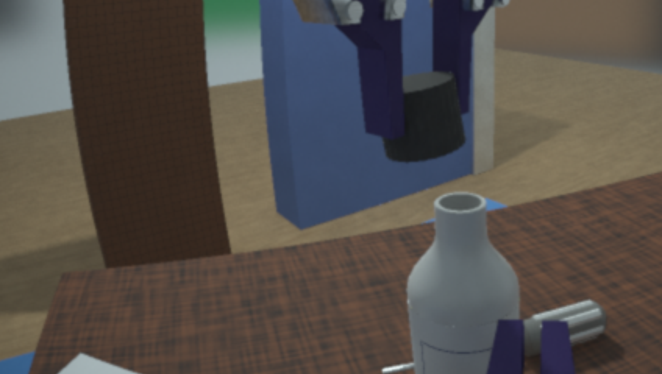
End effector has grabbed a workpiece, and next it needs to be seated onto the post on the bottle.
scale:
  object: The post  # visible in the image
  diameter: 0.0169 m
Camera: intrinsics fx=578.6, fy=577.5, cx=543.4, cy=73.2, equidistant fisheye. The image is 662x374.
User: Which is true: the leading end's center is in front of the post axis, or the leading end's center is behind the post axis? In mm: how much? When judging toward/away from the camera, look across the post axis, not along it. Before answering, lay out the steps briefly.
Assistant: Leading end at [425, 146], post at [460, 202]
Gap along the axis ≈ 21.8 mm
Pushed straight on, it lands at [428, 214]
Its miss has a component of 11.8 px toward the viewer
Scale that way ≈ 1.29 px/mm
Offset = 11.8 / 1.29 = 9.1 mm
So: In front, 9.1 mm
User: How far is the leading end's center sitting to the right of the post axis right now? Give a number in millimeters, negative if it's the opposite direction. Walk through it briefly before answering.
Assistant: Leading end at [425, 146], post at [460, 202]
Gap along the axis ≈ 21.8 mm
Pushed straight on, it lands at [428, 214]
Its miss has a component of 32.4 px to the left
Scale that way ≈ 3.19 px/mm
Offset = 32.4 / 3.19 = 10.2 mm
So: -10.2
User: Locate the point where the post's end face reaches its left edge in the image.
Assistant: [434, 202]
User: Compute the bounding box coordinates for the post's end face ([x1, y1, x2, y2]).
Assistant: [434, 192, 486, 212]
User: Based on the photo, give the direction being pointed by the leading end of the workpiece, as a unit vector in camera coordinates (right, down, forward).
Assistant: [0.14, 0.97, 0.22]
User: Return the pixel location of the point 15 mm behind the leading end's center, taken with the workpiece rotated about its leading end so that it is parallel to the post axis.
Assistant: [424, 97]
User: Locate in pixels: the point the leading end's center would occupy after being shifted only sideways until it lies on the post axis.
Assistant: [459, 137]
